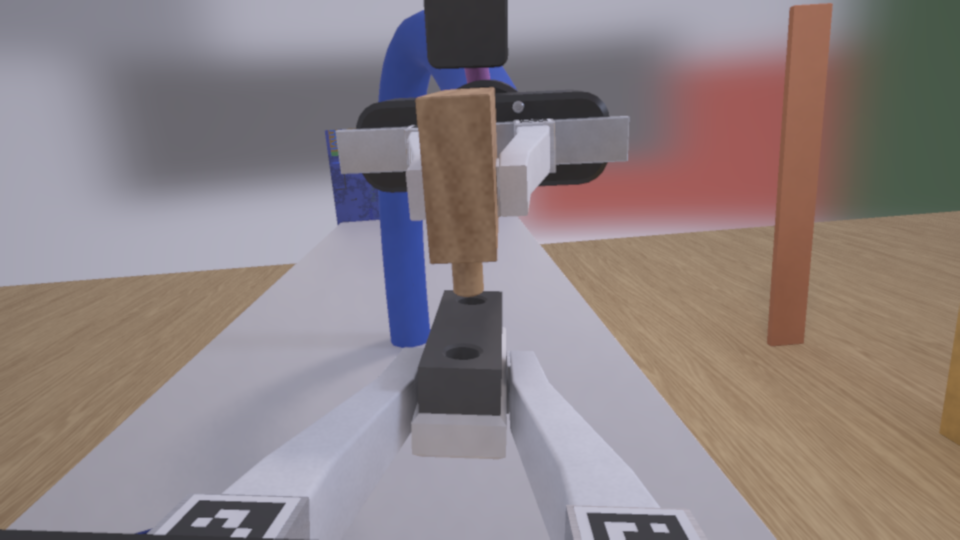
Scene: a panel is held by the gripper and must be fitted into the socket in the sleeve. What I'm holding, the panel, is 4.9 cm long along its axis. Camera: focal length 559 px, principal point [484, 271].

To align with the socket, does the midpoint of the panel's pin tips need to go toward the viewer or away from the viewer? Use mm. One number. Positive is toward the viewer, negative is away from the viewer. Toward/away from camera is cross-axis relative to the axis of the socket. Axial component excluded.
8

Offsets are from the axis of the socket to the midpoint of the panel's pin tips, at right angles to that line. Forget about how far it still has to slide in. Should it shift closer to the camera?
Yes

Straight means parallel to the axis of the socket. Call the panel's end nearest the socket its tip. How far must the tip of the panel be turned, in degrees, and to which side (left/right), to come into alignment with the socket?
3.9 degrees, left

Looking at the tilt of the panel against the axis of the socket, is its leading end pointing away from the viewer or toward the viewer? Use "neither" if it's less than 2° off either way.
away

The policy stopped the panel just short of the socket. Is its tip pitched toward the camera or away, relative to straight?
Its tip is pitched away from the camera.

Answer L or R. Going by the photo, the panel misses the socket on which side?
R

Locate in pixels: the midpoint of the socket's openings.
[467, 322]

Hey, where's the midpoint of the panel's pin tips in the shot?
[472, 266]

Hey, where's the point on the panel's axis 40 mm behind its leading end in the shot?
[464, 124]

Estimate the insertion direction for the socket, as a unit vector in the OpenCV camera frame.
[-0.02, 0.96, 0.27]

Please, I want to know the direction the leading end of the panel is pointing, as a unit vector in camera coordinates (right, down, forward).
[0.05, 0.94, 0.33]

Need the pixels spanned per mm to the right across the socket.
3.5

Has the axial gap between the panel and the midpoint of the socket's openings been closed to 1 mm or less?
no

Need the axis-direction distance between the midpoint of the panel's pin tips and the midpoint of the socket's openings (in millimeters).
14 mm

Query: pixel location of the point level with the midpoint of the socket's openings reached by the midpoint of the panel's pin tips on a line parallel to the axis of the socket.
[472, 312]
